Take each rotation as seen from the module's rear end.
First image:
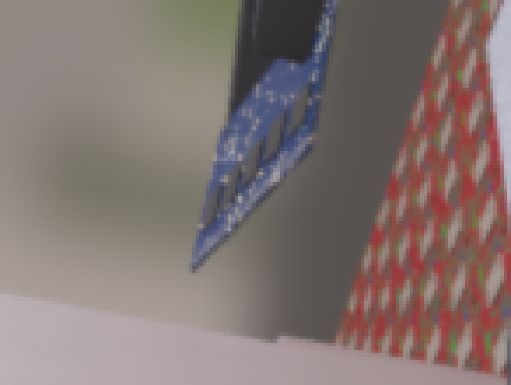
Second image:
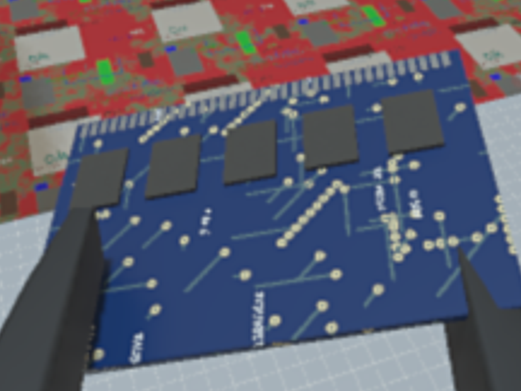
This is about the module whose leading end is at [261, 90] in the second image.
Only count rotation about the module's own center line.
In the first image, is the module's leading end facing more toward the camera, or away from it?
toward
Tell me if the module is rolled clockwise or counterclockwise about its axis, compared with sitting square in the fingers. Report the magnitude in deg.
counterclockwise, 16 deg
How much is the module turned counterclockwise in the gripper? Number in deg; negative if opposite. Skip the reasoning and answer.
16
